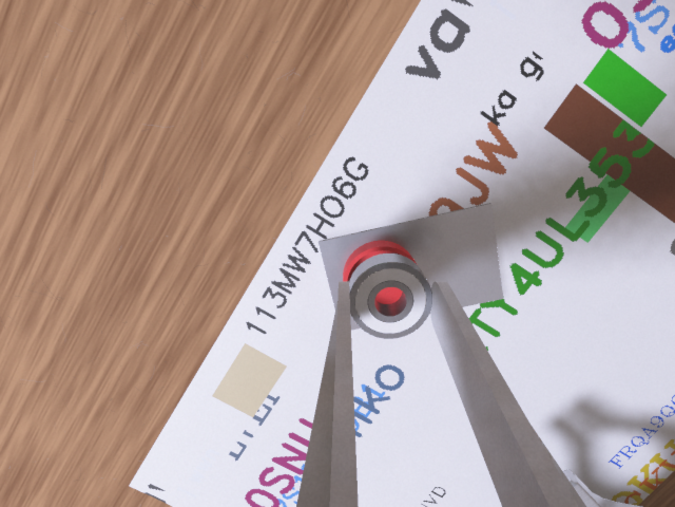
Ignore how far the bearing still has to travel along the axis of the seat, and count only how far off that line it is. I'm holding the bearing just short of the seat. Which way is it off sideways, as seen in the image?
Right.
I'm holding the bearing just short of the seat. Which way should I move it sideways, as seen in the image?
Left.
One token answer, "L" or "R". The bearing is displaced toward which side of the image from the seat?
R
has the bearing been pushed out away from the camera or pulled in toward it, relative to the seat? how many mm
pulled in toward the camera, 3.9 mm
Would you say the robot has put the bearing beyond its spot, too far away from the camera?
No
